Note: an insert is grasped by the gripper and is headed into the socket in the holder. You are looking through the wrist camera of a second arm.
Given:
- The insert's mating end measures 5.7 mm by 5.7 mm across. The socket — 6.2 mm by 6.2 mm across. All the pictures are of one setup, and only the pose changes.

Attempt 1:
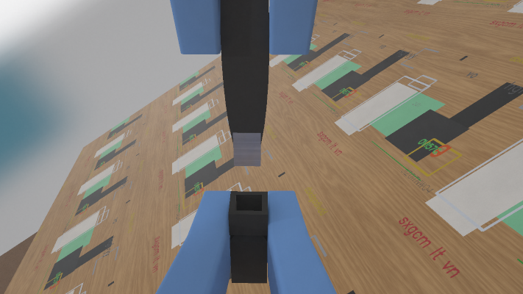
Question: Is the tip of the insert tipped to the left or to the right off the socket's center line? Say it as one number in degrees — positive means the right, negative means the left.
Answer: 0
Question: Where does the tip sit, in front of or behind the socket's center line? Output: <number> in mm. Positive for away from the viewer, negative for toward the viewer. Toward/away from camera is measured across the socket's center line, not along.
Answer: 0.0
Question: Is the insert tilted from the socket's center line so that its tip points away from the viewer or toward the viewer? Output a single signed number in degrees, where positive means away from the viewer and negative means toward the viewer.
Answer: 0
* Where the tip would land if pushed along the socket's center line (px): [248, 202]
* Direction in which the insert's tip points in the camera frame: [0.00, 0.82, 0.58]

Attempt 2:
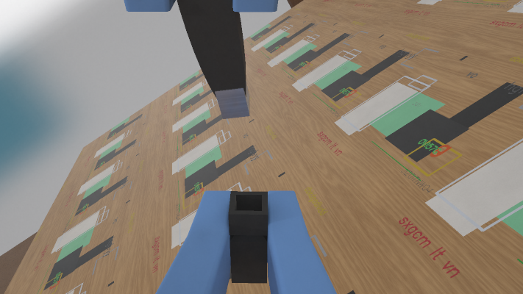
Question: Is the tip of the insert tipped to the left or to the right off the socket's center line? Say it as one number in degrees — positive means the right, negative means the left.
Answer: +9
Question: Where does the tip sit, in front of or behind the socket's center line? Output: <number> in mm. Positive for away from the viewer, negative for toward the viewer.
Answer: +4.1
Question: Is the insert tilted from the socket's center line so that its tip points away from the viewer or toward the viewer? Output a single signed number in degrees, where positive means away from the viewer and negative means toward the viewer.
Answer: +19
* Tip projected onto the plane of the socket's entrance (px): [239, 192]
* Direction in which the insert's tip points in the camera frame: [0.14, 0.57, 0.81]

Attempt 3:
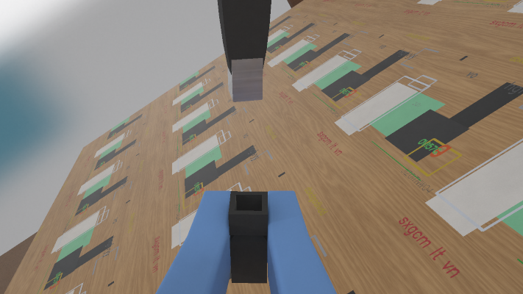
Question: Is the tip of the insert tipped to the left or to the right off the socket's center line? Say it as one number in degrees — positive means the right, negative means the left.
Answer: 0
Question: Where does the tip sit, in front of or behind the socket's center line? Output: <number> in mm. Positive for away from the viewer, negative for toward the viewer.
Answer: -3.2
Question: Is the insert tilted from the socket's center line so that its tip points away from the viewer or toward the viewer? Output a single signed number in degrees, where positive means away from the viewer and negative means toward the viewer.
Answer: -2
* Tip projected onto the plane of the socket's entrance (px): [247, 211]
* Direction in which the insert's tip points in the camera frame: [0.00, 0.84, 0.55]

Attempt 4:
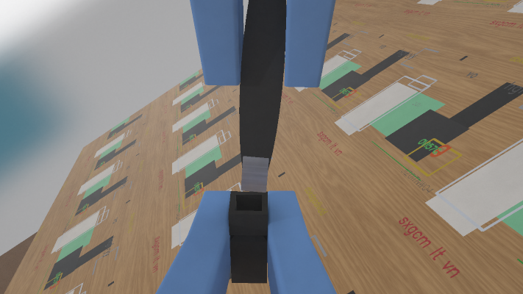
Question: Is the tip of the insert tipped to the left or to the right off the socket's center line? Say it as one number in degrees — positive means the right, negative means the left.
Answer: -5
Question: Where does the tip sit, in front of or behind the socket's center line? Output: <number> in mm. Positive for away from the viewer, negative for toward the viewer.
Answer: +1.3
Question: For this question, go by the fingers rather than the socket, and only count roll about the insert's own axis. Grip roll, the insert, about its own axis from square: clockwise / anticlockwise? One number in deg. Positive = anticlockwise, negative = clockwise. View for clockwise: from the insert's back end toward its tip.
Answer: 0
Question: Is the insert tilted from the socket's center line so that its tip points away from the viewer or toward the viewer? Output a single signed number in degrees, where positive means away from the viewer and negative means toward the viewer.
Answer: -14
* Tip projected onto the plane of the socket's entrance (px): [254, 199]
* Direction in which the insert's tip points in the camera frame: [-0.07, 0.93, 0.36]

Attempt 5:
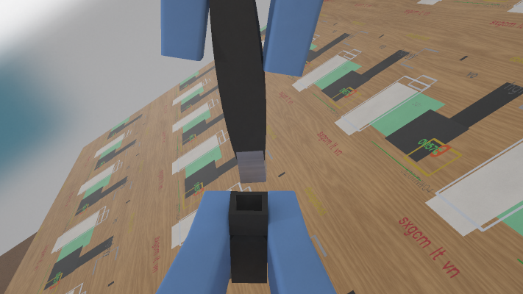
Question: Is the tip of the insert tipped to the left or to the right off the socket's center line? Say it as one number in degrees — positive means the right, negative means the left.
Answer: +5
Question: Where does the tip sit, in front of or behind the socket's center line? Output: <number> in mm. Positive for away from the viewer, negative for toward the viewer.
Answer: +0.9
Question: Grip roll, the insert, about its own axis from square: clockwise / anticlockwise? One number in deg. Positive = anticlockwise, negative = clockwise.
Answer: -2
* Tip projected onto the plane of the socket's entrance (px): [254, 200]
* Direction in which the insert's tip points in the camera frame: [0.10, 0.81, 0.57]

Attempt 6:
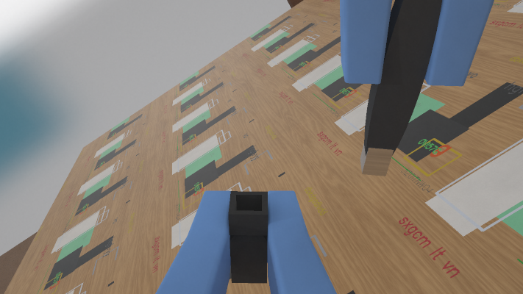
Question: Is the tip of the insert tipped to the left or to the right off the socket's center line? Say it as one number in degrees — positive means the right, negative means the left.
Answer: -4
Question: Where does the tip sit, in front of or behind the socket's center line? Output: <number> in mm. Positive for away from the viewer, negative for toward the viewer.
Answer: +13.1
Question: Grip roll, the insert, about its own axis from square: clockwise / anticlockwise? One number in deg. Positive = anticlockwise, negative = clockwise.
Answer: 0
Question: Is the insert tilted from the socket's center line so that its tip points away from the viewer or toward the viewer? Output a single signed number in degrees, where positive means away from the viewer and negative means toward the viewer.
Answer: +7
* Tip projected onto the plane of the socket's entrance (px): [370, 179]
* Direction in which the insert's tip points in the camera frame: [-0.06, 0.73, 0.68]

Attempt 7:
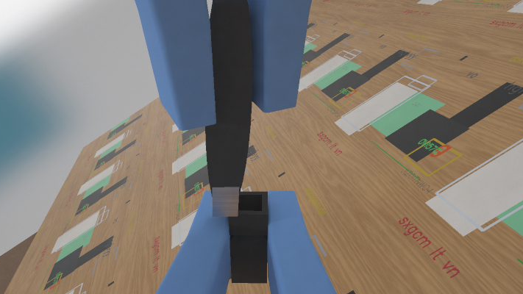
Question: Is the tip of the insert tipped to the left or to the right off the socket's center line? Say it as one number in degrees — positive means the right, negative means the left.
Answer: -4
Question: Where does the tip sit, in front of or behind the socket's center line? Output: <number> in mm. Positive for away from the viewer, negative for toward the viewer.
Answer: -2.6
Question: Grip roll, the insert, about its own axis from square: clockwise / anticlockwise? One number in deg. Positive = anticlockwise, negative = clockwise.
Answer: -19
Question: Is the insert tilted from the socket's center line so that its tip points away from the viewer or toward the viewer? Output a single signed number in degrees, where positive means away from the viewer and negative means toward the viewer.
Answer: +1
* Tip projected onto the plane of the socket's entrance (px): [224, 210]
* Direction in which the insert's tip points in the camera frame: [-0.06, 0.81, 0.58]

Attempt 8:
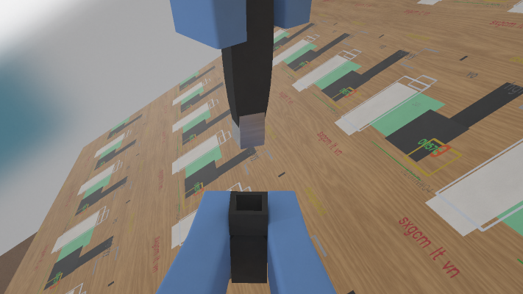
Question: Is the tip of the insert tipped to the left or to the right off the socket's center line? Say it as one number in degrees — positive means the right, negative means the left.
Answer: 0
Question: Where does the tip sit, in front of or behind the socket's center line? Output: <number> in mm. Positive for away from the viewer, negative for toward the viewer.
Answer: +6.1
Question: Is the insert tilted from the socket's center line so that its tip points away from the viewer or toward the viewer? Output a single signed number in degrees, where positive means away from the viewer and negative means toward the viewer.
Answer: 0
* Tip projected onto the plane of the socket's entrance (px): [249, 187]
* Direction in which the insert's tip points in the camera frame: [0.00, 0.82, 0.58]
